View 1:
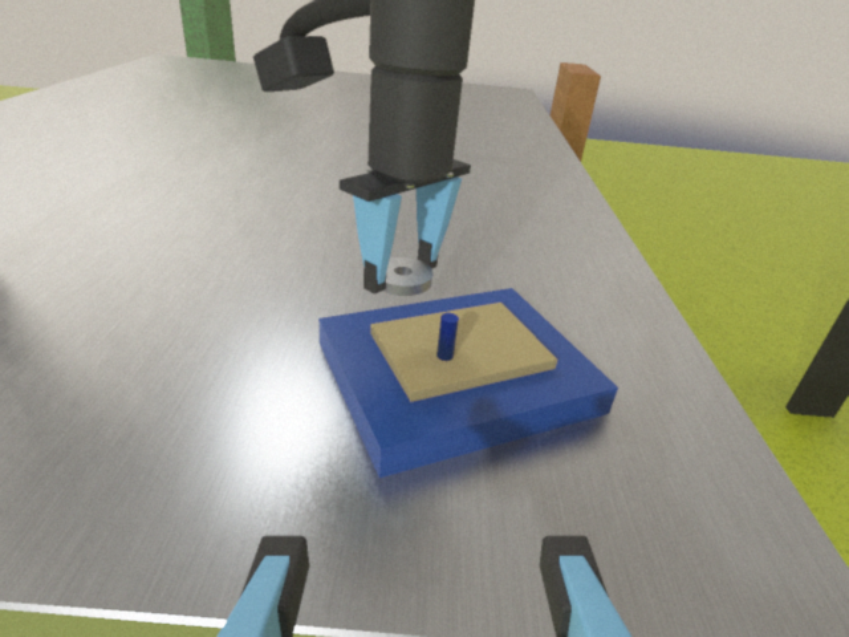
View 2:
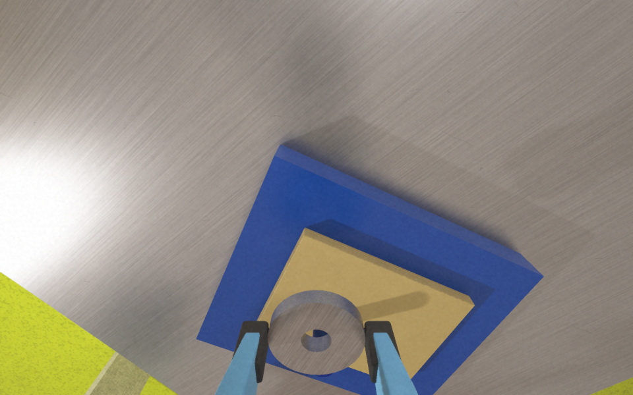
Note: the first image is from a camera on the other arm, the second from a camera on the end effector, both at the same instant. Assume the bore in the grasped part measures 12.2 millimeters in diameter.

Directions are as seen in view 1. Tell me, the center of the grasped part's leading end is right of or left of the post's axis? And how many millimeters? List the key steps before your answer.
Leading end at (402,281), post at (449,317)
Gap along the axis ≈ 10.5 mm
Pushed straight on, it lands at (401,294)
Its miss has a component of 50.2 px left
Scale that way ≈ 1.56 px/mm
Offset = 50.2 / 1.56 = 32.2 mm
So: Left, 32.2 mm
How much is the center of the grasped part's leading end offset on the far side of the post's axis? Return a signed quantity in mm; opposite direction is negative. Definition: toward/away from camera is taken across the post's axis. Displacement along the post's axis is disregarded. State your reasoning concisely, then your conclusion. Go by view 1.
View 1: leading end at (402,281), post at (449,317)
View 2: leading end at (316,326), post at (322,369)
Let g be the gap along the axis, d the offset away from view 1's camera, and s the offset to the right in view 1
s ≈ -32.2 mm
In view 1 it looks 19.7 mm out along the axis: 0.84 g + 0.54 d + 0.03 s = 19.7
In view 2 it looks -15.6 mm out along the axis: 0.79 g - 0.38 d + 0.48 s = -15.6
Solving: g = 10.4 mm, d = 22.1 mm
So: 22.1
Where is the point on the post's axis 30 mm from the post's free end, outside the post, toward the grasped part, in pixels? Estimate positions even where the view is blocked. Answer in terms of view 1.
(455,275)
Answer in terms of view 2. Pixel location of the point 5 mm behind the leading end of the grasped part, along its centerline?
(316,336)
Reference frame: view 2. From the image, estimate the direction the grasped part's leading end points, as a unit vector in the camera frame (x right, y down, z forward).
[0.02, -0.40, 0.92]
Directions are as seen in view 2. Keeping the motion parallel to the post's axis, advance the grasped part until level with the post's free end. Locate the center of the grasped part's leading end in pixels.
(317,308)
